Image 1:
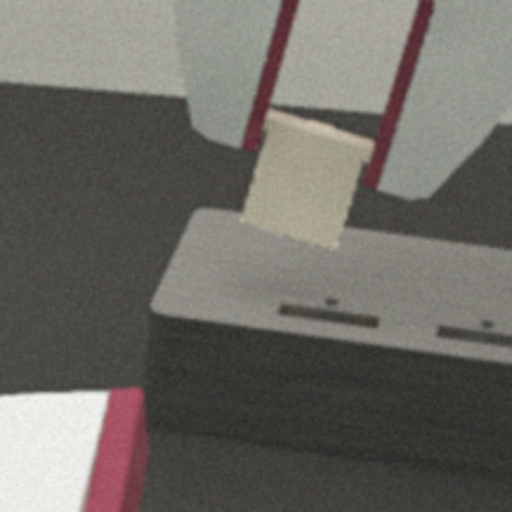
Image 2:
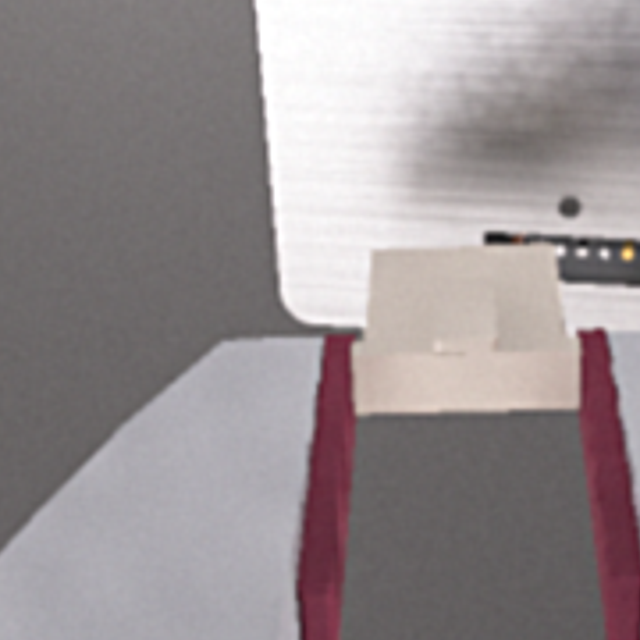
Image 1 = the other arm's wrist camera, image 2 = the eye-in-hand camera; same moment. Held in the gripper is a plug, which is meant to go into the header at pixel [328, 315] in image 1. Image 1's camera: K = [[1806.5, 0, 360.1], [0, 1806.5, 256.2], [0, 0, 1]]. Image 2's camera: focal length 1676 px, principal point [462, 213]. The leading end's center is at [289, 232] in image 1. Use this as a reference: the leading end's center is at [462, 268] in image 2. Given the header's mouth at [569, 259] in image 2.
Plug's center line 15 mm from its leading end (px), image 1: [316, 142]
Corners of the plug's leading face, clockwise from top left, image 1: [243, 213], [337, 242], [335, 252], [240, 222]
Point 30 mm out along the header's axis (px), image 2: [529, 460]
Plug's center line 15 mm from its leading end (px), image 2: [466, 366]
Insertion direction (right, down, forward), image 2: [0.15, -0.46, 0.87]
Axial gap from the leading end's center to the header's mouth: 1.08 cm
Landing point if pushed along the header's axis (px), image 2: [481, 208]
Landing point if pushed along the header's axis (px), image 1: [281, 297]
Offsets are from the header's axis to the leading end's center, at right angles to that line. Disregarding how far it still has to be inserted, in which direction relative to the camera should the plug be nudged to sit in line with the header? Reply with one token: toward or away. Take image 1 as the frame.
toward
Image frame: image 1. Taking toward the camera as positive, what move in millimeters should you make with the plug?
5.0 mm
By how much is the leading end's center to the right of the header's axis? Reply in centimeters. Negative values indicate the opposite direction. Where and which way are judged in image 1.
-0.75
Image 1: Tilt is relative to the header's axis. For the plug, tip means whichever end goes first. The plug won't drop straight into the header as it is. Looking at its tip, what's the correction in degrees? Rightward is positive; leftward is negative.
+10°
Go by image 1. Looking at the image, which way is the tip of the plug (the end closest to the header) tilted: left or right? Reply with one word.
left
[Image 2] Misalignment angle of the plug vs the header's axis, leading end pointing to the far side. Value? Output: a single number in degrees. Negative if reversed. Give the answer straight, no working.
3
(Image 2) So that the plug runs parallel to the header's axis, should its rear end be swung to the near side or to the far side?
Far side
